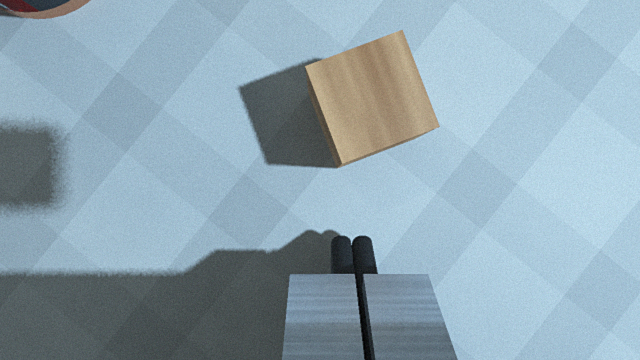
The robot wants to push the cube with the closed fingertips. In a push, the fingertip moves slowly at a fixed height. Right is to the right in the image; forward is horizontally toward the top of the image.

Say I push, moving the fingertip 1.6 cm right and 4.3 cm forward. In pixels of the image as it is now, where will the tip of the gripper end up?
(401, 124)

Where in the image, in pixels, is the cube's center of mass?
(365, 107)

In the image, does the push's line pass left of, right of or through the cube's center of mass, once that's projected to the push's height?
Right of it

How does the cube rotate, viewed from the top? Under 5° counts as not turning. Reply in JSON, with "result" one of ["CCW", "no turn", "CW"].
{"result": "CCW"}
